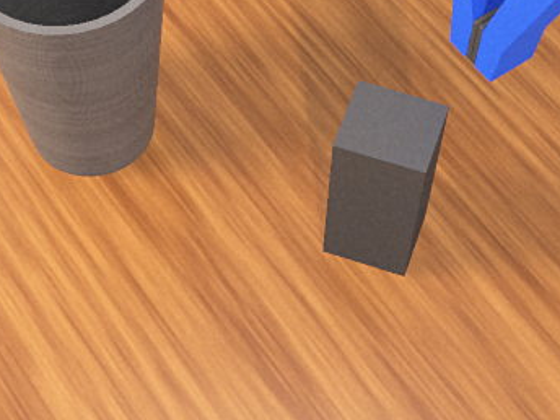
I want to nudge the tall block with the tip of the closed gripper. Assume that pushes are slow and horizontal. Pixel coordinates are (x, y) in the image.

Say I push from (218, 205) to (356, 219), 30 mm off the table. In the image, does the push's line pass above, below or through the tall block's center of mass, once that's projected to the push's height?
Below it

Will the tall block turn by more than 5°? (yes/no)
yes
